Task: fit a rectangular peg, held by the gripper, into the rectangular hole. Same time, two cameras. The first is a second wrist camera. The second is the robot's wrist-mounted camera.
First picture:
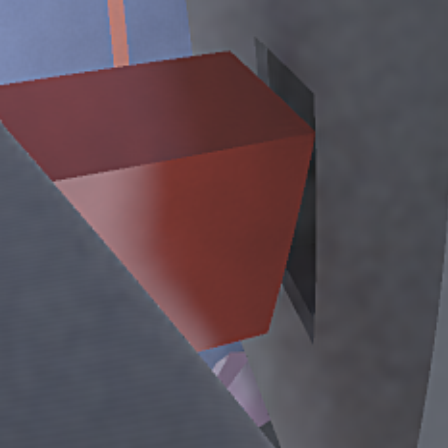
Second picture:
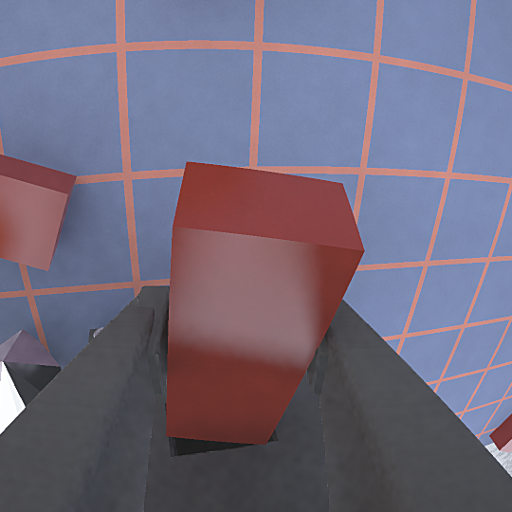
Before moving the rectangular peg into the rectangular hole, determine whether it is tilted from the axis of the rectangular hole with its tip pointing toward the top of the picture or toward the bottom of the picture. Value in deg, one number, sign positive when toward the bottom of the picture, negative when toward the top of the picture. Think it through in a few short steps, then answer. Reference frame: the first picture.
Tip at [252, 193]
10 mm back along its center line: [168, 211]
If it were straight, that would be at [161, 209]
The difference has a component of 2.9 px toward the bottom of the picture
At about 9.8 px/mm, that's 2.9 / 9.8 = 0.3 mm
Its tail end leans asin(0.3 / 10) = 2° that way, so its tip points toward the top of the picture
=> -2

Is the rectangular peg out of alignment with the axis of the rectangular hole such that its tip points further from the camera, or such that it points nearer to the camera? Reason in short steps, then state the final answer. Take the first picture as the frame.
If it were straight, the rectangular peg would be seen about 77° from end-on
It's seen about 62° from end-on
Its tail end leans 77 - 62 = 15° nearer to the camera, so its tip points further from the camera
=> Further

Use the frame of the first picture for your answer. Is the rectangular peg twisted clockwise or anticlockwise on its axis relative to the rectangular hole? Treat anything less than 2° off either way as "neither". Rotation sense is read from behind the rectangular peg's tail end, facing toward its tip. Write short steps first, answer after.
Across its tip, its midline runs from [234, 283] to [270, 88]
Matched to the rectangular hole, that would run from [244, 296] to [256, 78]
So it's rolled about 12° clockwise
=> Clockwise
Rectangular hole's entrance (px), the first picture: [287, 187]
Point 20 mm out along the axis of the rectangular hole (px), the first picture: [104, 218]
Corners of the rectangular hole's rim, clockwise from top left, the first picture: [257, 46], [310, 100], [311, 332], [268, 251]
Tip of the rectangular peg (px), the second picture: [217, 412]
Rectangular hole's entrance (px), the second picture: [219, 421]
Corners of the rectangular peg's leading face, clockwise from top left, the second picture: [172, 380], [265, 388], [265, 444], [166, 436]
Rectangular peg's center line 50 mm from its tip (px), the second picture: [251, 277]
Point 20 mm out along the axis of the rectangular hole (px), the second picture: [216, 368]
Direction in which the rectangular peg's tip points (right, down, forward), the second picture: [-0.11, 0.68, 0.73]
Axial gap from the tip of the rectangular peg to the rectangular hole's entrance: 3.9 mm
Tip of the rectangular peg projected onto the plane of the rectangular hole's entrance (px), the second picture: [218, 421]
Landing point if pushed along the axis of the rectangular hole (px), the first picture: [287, 187]

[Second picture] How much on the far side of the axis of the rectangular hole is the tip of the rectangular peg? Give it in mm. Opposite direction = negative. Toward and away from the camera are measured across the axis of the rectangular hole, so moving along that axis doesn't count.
+0.1

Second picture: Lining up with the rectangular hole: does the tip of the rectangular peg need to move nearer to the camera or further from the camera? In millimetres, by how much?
Nearer, 0.1 mm

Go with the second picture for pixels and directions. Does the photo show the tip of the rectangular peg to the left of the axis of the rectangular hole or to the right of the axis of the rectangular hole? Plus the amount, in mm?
Left, 0.2 mm

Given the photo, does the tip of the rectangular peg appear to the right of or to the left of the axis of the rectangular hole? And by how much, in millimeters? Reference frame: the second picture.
Left, 0.2 mm

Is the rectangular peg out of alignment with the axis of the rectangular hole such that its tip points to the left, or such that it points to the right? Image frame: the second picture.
Left
